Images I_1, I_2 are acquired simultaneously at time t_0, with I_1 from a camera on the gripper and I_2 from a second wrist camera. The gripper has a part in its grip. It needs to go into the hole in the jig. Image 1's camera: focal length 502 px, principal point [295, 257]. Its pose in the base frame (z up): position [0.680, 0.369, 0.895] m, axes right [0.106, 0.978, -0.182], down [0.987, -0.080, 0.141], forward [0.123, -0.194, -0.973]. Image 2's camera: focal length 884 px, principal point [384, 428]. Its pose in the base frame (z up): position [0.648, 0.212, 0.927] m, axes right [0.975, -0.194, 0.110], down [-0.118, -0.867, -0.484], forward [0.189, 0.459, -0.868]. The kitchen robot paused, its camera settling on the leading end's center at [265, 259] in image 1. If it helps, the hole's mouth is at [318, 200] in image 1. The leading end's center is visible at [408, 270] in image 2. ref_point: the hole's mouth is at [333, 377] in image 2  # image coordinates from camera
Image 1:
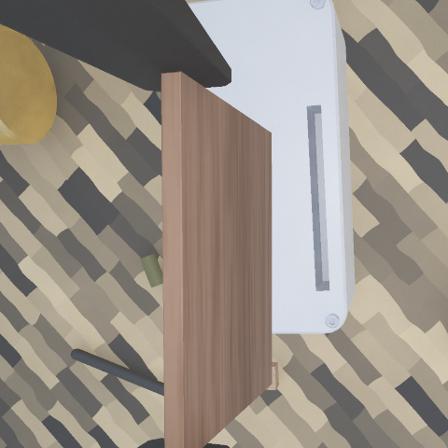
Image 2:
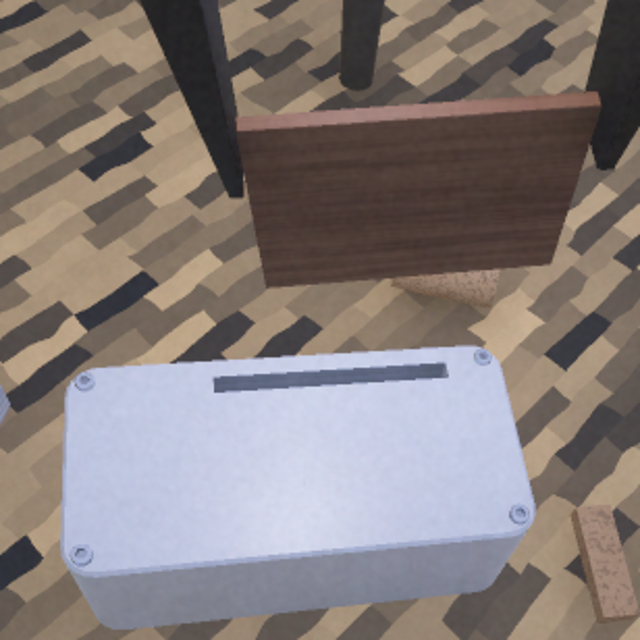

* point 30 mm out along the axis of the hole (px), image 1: [305, 203]
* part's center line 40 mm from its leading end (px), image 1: [198, 267]
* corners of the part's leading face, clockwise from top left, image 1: [258, 133], [272, 133], [272, 383], [259, 382]
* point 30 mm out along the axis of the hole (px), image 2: [340, 314]
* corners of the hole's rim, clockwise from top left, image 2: [213, 377], [445, 362], [448, 377], [214, 392]
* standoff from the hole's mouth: 55.6 mm
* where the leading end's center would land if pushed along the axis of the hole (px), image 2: [382, 395]
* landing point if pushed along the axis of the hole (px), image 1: [301, 237]

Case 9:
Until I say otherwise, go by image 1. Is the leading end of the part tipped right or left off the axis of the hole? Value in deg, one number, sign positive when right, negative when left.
4

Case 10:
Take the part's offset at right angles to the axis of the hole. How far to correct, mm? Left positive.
-6.2 mm

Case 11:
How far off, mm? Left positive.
6.2 mm

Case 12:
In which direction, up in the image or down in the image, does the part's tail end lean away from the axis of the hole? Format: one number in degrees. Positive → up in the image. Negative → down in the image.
6

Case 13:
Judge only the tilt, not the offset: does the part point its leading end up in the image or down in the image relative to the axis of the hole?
down

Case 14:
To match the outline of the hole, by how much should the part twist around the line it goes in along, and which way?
Anticlockwise, 2°.

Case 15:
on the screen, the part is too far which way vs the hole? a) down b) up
a

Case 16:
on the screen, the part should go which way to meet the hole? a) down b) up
b
